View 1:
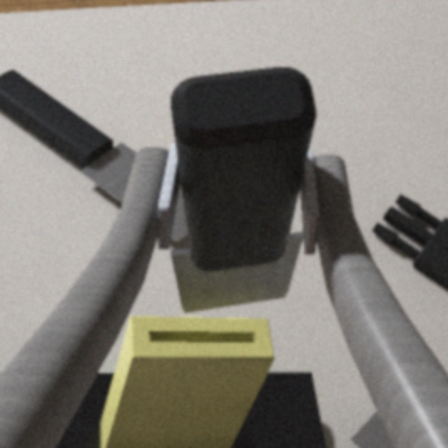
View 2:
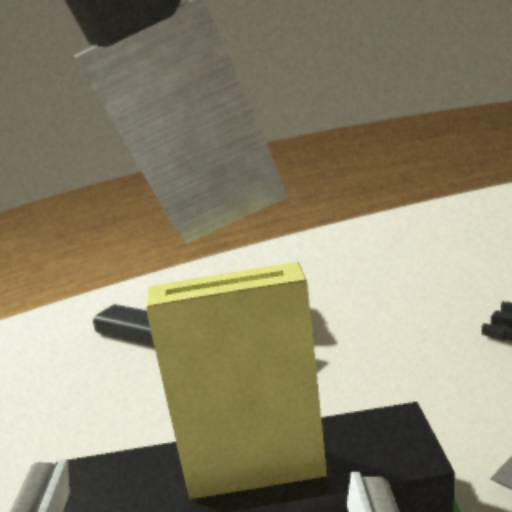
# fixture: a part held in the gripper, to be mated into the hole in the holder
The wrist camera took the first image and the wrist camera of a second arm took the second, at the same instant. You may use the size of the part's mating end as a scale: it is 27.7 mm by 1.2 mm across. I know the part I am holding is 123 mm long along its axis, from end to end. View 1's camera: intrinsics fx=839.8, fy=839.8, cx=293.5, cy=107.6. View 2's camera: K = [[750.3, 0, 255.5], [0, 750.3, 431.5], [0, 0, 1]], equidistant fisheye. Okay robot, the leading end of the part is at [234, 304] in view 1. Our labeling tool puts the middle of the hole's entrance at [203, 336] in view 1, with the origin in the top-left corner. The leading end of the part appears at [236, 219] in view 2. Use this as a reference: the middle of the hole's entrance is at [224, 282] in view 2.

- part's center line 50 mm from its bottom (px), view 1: [237, 252]
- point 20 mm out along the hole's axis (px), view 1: [219, 295]
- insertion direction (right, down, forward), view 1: [-0.28, 0.72, 0.63]
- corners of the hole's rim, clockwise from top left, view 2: [165, 289], [282, 270], [284, 275], [165, 295]
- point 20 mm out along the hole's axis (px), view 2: [212, 206]
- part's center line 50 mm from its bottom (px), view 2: [150, 50]
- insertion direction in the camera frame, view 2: [0.13, 0.82, 0.56]
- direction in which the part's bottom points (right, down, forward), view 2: [0.33, 0.51, 0.80]
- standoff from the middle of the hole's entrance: 15.8 mm
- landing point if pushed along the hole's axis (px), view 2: [244, 278]
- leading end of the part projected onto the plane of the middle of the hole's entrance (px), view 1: [221, 336]
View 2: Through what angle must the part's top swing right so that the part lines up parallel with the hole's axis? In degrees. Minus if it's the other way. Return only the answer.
+14
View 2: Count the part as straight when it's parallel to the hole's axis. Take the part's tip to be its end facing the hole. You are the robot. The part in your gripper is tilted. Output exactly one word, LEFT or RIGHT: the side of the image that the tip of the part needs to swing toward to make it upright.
LEFT
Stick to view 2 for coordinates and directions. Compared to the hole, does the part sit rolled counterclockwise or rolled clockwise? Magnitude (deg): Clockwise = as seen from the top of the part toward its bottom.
counterclockwise, 4 degrees
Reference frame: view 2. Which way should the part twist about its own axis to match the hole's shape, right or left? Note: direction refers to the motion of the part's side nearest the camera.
left
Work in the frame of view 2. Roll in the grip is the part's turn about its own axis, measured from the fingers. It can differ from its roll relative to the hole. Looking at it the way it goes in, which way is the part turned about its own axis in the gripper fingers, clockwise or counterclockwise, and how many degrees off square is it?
11° counterclockwise
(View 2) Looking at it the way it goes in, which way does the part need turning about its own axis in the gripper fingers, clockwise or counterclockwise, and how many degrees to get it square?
11° clockwise
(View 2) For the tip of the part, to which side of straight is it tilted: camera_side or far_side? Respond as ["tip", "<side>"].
["tip", "far_side"]
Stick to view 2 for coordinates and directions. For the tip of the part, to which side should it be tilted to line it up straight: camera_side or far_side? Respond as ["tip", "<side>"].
["tip", "camera_side"]
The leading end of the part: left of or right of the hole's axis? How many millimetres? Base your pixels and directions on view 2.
right, 5.2 mm
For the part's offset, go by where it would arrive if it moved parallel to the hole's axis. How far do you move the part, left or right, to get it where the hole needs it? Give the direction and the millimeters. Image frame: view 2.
5.2 mm left
